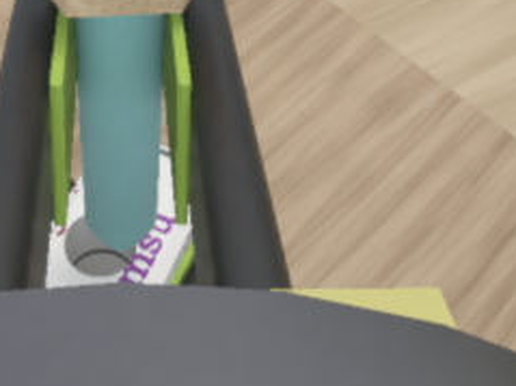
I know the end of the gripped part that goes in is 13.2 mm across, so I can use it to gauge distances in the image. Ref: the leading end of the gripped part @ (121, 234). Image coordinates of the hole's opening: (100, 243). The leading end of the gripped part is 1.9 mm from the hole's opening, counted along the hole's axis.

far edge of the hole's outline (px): (99, 210)
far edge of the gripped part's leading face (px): (120, 218)
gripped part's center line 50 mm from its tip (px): (120, 61)
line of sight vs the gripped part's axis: 30.0°
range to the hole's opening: 19.8 cm
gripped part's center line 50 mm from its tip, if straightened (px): (120, 61)
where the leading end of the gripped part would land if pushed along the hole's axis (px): (121, 239)
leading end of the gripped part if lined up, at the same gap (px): (99, 238)
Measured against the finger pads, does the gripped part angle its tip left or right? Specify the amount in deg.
0.0°
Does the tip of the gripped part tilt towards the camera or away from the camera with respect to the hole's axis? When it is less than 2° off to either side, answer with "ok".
ok
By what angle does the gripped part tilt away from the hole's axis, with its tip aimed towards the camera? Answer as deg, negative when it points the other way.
0.0
